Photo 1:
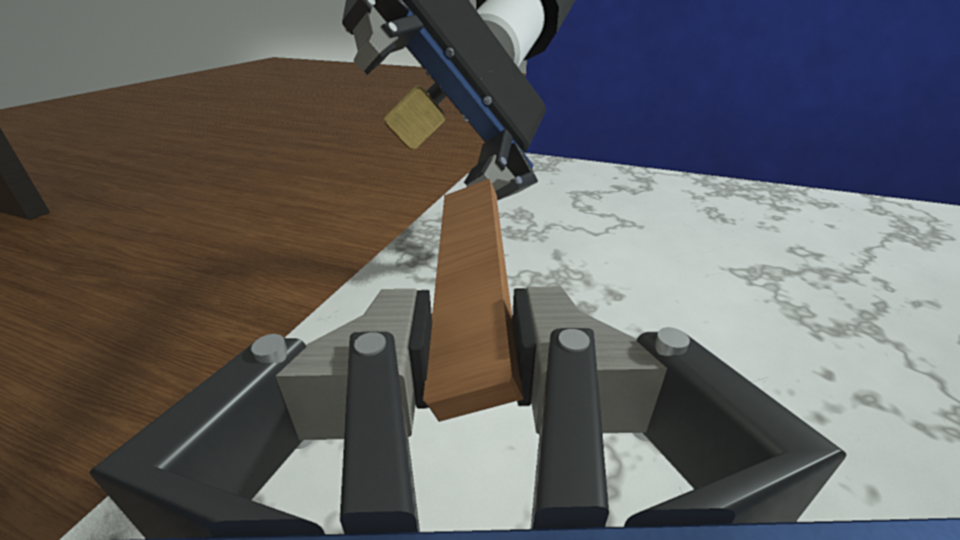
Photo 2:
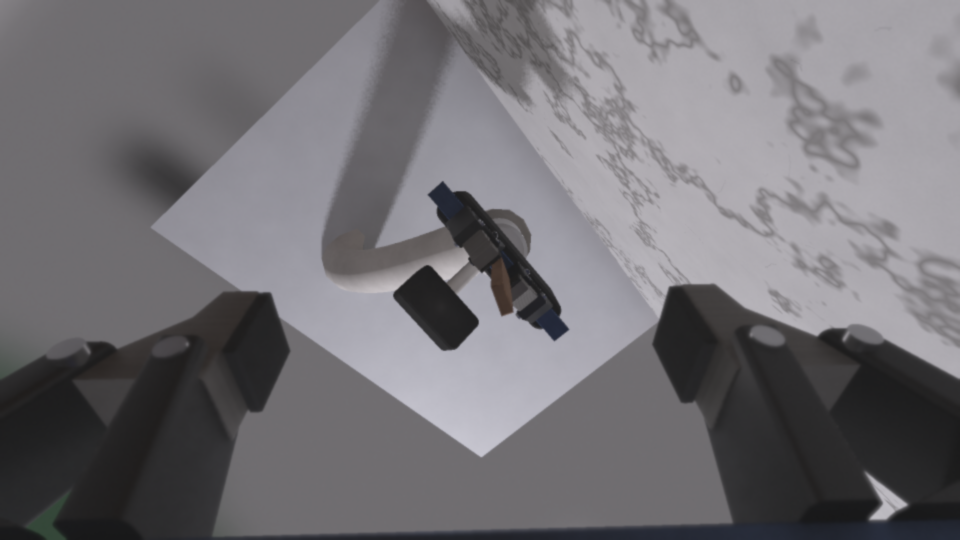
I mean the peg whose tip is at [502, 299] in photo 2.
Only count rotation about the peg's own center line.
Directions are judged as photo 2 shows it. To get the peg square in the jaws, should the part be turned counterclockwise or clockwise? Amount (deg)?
Counterclockwise, 21°
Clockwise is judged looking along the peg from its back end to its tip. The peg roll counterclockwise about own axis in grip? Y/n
Yes
